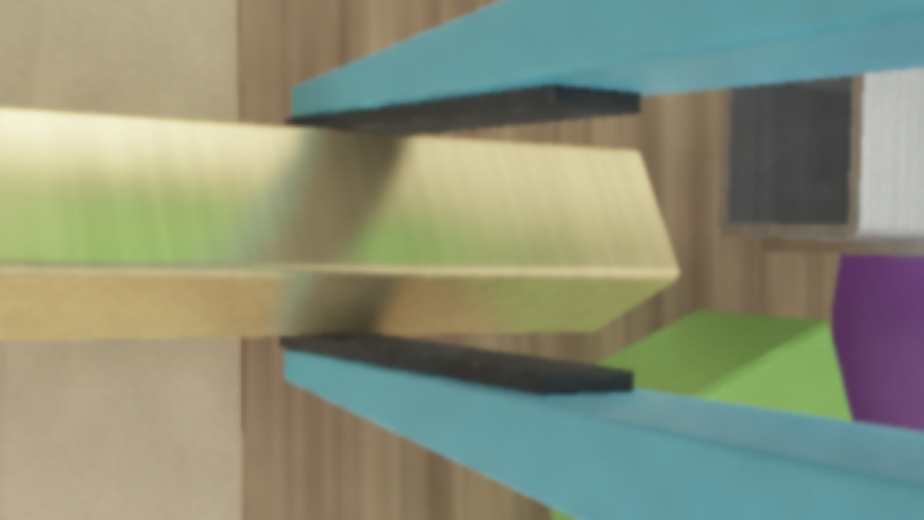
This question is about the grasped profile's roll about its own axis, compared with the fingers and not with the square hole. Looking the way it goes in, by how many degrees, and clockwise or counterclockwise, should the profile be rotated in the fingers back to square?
It should be rotated 26.9° clockwise back to square.
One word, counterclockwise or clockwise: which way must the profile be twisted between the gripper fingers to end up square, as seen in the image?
clockwise
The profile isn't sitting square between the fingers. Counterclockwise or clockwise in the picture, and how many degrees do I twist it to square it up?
Clockwise, 26.9°
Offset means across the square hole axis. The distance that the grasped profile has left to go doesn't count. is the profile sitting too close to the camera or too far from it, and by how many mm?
too far from the camera, 6 mm
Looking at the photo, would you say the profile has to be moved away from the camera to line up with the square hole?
No
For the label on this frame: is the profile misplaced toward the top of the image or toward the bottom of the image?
Bottom
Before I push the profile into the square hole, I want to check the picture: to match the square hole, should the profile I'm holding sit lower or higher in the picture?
higher
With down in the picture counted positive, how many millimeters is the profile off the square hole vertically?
11 mm
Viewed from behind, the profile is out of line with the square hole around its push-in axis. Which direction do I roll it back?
Clockwise
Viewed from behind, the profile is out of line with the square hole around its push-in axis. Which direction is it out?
Counterclockwise
